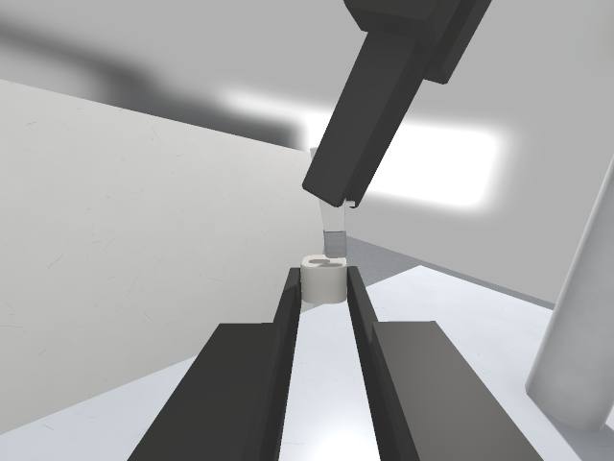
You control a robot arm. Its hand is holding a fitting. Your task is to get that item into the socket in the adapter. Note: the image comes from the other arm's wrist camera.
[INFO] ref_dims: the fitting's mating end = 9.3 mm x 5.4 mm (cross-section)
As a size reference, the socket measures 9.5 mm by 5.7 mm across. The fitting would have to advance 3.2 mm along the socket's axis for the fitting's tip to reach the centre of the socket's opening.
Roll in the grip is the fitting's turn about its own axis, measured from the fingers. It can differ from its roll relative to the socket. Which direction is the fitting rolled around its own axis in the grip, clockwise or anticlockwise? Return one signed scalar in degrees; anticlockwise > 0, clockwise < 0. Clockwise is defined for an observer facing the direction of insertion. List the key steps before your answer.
Across its leading end, its midline runs from (325, 255) to (346, 255)
Square in the fingers, that would run from (327, 253) to (345, 257)
So it's rolled about 23° anticlockwise
Final answer: 23
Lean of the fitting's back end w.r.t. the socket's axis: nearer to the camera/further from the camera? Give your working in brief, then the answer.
If it were straight, the fitting would be seen about 73° from end-on
It's seen about 63° from end-on
Its back end leans 73 - 63 = 10° nearer to the camera, so its leading end points further from the camera
Final answer: nearer
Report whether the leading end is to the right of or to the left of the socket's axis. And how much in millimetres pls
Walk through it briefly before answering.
Leading end at (336, 255), socket at (319, 261)
Gap along the axis ≈ 3.2 mm
Pushed straight in, it lands at (336, 262)
Its miss has a component of 16.9 px to the right
Scale that way ≈ 2.31 px/mm
Offset = 16.9 / 2.31 = 7.3 mm
Final answer: right, 7.3 mm
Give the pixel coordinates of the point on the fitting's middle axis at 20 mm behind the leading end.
(333, 210)
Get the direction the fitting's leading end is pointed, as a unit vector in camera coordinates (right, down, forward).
[0.10, 0.92, 0.37]
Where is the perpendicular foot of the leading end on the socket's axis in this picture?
(319, 254)
